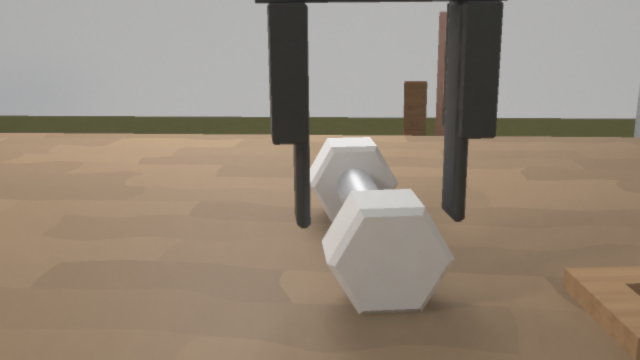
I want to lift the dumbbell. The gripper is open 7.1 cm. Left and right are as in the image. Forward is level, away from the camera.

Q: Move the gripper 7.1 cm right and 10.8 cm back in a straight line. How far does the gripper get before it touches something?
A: About 2.4 cm
